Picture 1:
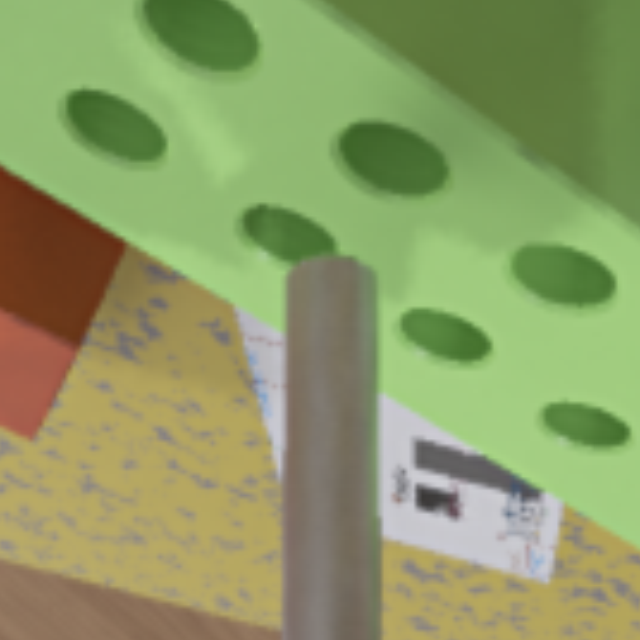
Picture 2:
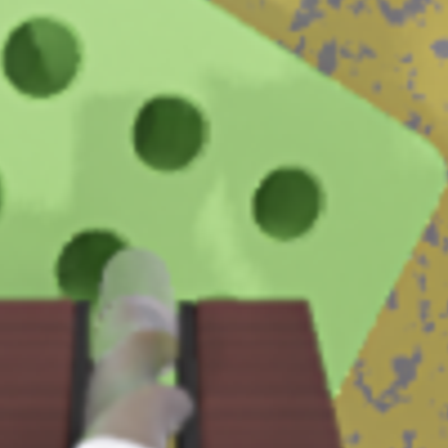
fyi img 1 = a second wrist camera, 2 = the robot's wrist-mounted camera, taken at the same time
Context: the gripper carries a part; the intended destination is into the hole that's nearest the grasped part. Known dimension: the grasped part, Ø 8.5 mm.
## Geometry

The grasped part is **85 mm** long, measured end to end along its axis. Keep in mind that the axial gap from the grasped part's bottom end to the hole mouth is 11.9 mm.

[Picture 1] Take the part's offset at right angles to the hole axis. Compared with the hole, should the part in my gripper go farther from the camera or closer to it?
It should go closer to the camera.
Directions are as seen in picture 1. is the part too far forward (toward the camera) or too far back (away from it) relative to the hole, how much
too far back, 1.3 mm
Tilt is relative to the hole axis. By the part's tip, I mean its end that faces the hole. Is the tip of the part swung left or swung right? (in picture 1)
It's swung left.
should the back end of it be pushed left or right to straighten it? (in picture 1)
left
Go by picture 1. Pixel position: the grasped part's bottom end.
(331, 271)
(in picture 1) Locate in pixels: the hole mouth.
(391, 165)
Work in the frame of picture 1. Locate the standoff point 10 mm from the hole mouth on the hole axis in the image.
(356, 253)
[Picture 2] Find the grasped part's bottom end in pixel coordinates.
(136, 280)
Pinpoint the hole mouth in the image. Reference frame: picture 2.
(95, 269)
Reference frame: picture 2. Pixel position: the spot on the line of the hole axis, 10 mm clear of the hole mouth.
(118, 285)
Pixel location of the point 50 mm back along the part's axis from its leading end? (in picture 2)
(137, 364)
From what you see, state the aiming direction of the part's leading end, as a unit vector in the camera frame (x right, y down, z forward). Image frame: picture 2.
[0.00, -0.01, 1.00]
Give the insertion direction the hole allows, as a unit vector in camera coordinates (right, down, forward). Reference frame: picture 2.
[-0.32, -0.08, 0.94]
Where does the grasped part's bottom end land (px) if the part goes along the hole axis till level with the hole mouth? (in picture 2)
(107, 261)
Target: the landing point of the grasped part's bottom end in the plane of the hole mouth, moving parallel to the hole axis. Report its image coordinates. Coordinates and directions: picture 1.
(373, 166)
